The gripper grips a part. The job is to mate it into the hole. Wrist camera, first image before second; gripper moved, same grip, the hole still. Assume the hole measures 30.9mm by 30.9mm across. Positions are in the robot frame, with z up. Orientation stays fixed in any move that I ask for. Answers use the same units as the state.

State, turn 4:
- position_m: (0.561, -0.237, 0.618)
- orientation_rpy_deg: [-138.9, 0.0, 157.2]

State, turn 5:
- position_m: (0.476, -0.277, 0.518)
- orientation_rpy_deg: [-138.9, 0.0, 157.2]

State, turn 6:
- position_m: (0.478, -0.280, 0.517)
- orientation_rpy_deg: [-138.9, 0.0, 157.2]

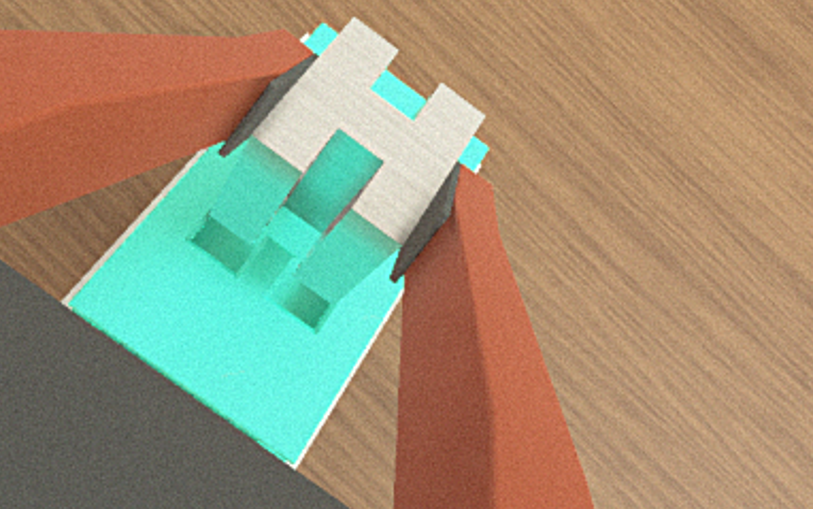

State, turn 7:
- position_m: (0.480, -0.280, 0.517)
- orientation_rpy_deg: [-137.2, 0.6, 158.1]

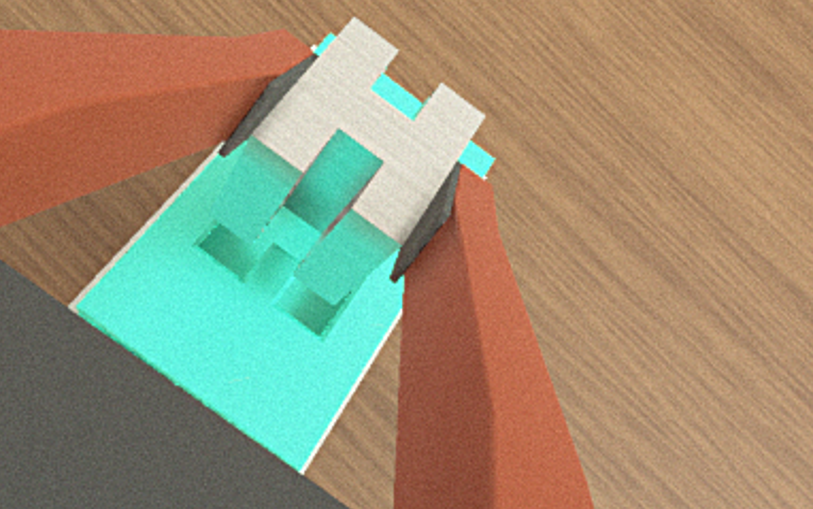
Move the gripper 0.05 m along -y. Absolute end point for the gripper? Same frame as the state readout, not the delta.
(0.480, -0.330, 0.517)
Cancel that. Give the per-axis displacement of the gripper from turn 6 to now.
(0.002, 0.000, 0.000)
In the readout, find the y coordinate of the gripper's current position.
-0.280
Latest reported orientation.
[-137.2, 0.6, 158.1]
